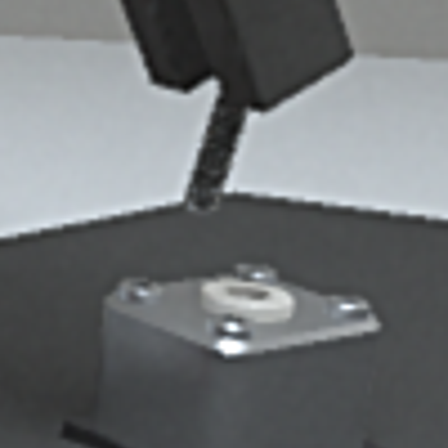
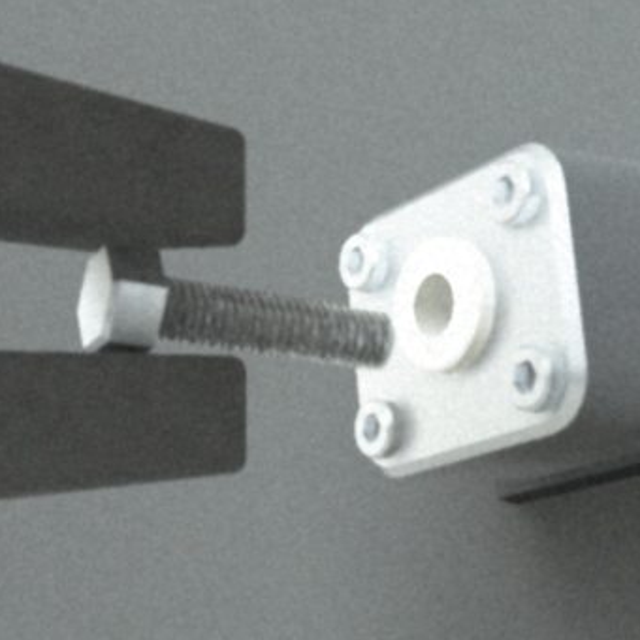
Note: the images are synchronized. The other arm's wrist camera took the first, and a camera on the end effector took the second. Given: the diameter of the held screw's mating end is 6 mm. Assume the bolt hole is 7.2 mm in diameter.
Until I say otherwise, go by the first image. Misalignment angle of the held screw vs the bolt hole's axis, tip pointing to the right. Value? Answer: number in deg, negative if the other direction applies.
-11
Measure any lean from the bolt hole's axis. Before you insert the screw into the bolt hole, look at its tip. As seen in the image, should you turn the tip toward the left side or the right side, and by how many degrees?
The right side, 11 degrees
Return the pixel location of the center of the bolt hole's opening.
[247, 292]
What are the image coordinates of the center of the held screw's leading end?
[198, 209]
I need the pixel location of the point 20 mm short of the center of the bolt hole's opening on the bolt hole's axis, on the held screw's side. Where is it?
[263, 166]
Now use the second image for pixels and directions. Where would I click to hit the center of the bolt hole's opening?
[433, 305]
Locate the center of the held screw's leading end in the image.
[381, 342]
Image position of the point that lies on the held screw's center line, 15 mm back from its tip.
[239, 319]
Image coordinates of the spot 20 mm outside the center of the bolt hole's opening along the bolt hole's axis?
[275, 289]
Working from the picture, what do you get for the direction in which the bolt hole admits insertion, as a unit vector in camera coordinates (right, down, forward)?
[0.78, 0.04, 0.62]
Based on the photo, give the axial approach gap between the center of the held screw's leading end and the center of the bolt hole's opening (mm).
12.3
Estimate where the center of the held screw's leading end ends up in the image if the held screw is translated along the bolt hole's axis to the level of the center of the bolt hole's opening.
[477, 349]
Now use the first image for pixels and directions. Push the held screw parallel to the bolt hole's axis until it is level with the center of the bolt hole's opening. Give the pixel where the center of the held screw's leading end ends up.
[189, 286]
